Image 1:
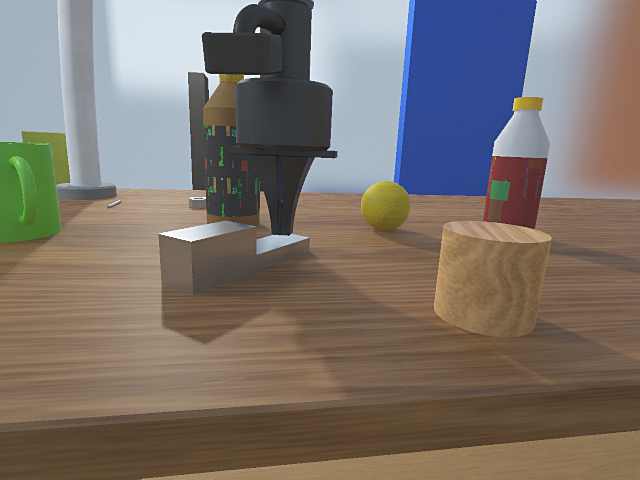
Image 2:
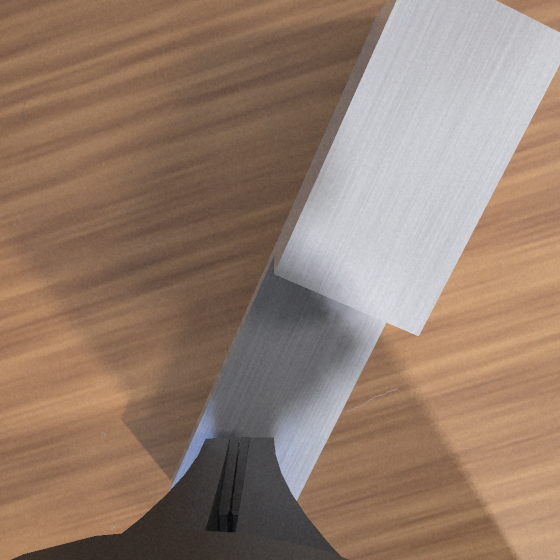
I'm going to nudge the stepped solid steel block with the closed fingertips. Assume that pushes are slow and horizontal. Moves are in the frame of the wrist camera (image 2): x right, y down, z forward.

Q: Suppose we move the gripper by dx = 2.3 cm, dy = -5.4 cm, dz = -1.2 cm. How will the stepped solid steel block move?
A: It slides along with almost no turn.

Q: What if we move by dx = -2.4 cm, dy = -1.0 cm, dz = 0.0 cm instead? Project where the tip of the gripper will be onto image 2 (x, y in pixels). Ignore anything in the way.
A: (146, 417)

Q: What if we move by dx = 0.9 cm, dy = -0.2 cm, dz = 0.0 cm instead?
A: (276, 451)
